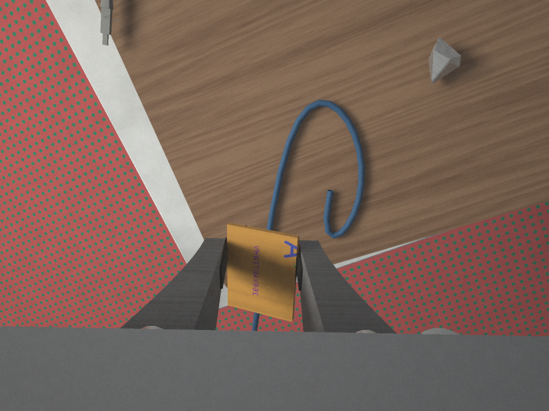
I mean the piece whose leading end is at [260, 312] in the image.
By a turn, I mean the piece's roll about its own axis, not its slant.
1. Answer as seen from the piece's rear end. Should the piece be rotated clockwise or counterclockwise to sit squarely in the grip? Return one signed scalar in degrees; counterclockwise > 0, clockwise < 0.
20
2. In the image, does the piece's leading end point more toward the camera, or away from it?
Away
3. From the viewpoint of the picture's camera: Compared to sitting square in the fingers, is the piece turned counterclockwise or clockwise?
Clockwise
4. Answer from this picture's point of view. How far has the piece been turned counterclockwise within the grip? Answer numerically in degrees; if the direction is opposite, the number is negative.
-20
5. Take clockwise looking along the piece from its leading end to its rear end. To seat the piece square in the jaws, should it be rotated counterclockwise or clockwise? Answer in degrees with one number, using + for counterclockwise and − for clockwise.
-20
